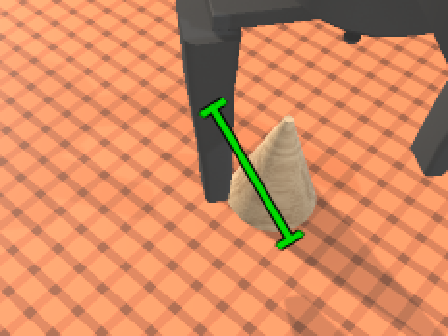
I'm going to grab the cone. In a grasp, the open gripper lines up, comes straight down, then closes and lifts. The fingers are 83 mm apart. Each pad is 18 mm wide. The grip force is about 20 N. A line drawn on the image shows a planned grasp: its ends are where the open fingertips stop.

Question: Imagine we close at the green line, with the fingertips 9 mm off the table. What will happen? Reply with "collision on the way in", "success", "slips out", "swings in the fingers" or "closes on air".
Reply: success
